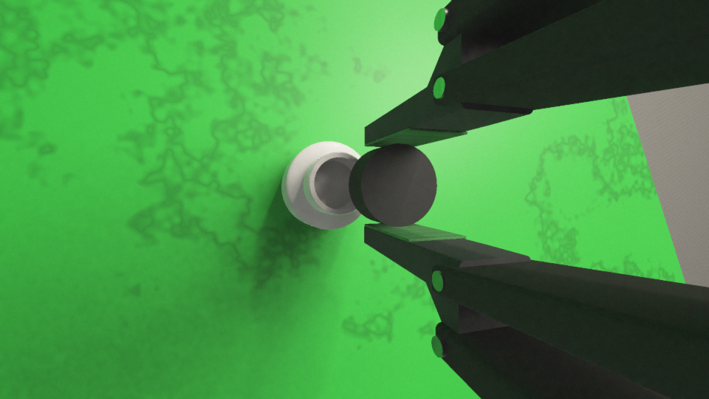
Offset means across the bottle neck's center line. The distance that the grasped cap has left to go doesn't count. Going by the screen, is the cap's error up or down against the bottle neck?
The error is down on the screen.
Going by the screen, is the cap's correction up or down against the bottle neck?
The correction is up on the screen.
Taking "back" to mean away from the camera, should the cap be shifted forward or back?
forward
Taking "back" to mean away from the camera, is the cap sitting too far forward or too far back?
too far back
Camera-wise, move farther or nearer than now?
Nearer
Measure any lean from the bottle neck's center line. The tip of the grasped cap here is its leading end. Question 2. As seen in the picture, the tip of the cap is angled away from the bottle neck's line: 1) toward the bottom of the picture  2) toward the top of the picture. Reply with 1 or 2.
2
